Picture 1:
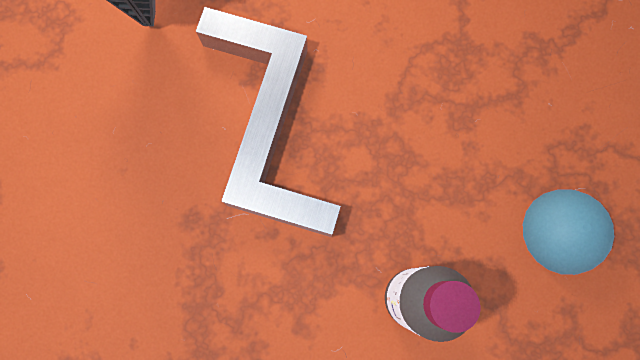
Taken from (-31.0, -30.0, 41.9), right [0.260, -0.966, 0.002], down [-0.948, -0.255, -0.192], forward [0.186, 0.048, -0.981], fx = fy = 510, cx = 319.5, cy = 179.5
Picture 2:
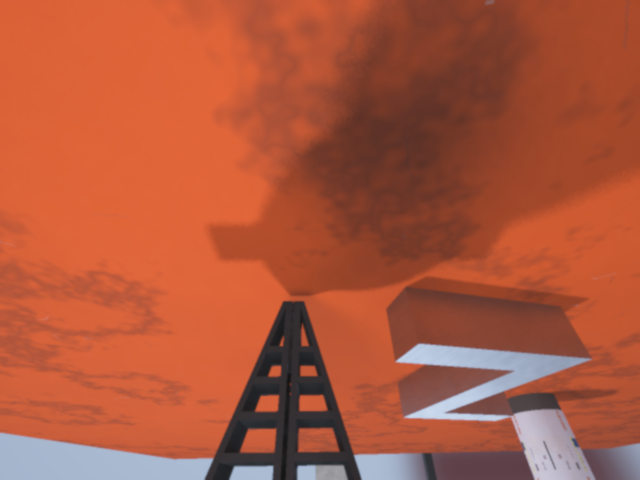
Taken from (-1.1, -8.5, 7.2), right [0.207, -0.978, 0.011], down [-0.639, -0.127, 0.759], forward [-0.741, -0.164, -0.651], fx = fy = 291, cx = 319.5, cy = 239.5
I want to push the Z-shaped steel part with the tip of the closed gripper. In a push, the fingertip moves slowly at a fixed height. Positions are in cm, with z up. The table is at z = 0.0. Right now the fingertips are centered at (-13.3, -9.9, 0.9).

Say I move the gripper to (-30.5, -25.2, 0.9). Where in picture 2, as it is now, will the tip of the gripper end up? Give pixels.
(424, 403)

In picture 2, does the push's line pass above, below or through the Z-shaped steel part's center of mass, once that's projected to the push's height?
Below it

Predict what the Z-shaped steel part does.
It slides, and turns counterclockwise by about 15° (seen from above).
